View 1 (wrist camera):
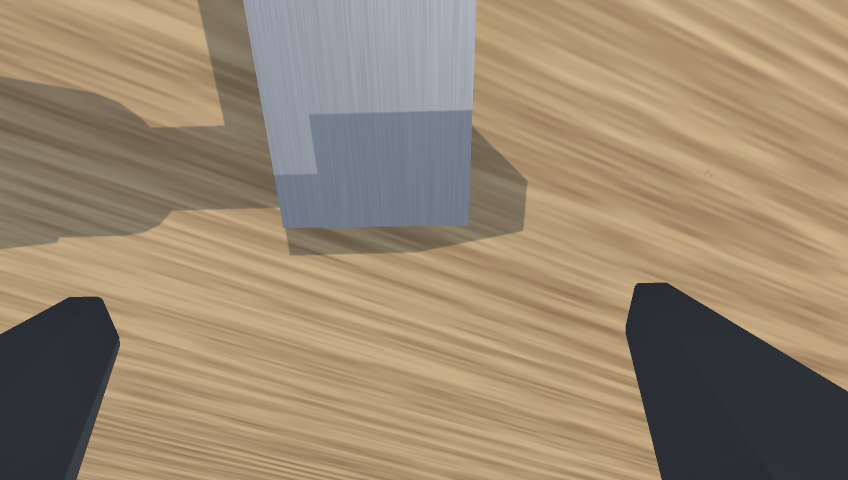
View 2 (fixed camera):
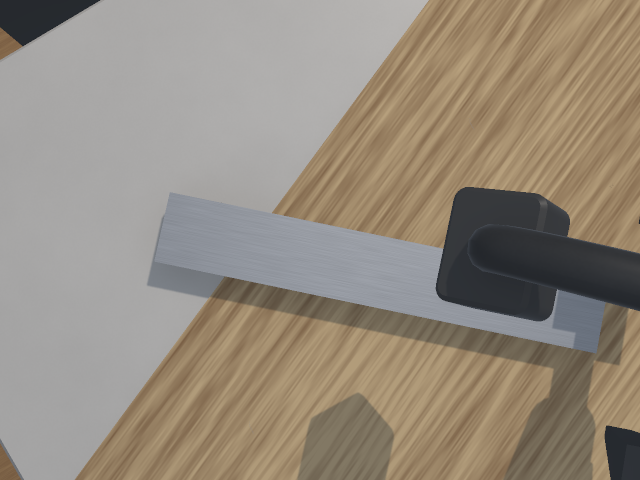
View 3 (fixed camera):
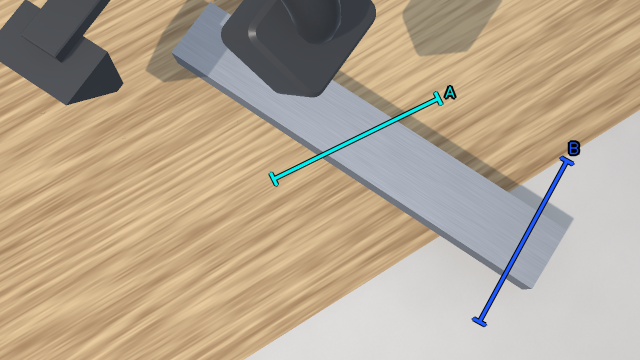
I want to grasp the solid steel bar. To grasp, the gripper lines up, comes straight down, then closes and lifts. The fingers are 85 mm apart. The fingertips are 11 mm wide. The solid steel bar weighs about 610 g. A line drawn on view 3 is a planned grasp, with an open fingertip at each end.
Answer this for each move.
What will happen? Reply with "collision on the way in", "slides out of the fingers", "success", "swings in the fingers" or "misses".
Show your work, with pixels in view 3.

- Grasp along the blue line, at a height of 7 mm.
Open fingertips: (479, 321) and (566, 160)
Way in: clear.
The fingers overlap it by 6 mm from their tips.
Width at the pads: 31 mm
Once gripped, the pads press on it head-on.
Weight: about 610 g
Center of mass: (362, 142), 85 mm horizontally from the middle of where it's gripped
That's more twist than the pads can resist.
Answer: swings in the fingers
